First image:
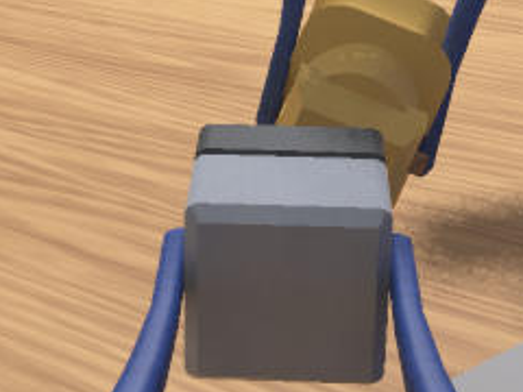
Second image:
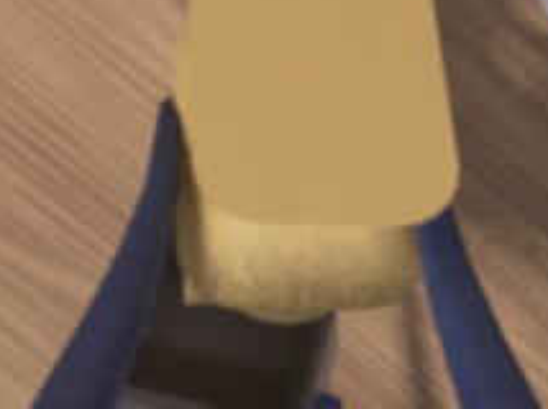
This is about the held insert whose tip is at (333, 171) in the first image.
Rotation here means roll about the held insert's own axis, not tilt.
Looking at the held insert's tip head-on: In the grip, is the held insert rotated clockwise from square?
Yes
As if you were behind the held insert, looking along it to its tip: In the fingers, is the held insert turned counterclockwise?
Yes
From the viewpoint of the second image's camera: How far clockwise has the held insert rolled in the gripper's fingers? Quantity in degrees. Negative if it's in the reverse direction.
-5
